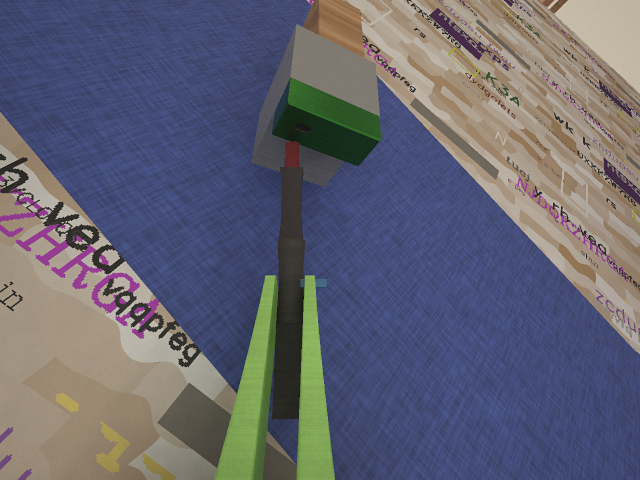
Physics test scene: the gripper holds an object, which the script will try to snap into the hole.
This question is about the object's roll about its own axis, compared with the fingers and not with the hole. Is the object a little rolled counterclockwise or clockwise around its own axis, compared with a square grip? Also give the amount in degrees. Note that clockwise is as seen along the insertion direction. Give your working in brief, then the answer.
Across its leading end, its midline runs from [285, 143] to [299, 143]
Square in the fingers, that would run from [285, 143] to [299, 143]
So it's rolled about 0°
Final answer: 0 degrees

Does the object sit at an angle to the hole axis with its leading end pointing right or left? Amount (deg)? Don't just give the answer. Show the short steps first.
Leading end at [292, 143]
50 mm back along its center line: [291, 265]
If it were straight, that would be at [281, 251]
The difference has a component of 10.8 px right
At about 2.85 px/mm, that's 10.8 / 2.85 = 3.8 mm
Its tail end leans asin(3.8 / 50) = 4° that way, so its leading end points left
Final answer: left, 4 degrees

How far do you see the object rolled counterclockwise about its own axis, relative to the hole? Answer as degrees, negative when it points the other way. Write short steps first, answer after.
Across its leading end, its midline runs from [285, 143] to [299, 143]
Matched to the hole, that would run from [285, 141] to [298, 144]
So it's rolled about 26° counterclockwise
Final answer: 26

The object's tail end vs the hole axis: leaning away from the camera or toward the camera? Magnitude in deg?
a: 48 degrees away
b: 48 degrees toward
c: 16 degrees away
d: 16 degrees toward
c

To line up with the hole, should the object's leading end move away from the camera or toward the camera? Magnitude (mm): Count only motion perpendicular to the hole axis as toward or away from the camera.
toward, 7.1 mm

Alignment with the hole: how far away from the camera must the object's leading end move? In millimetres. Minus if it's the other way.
-7.1

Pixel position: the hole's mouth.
[302, 128]

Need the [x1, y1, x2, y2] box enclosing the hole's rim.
[295, 123, 310, 132]

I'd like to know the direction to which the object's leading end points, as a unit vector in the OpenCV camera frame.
[-0.01, -0.97, 0.25]

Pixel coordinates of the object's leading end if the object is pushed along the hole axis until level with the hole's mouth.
[292, 140]
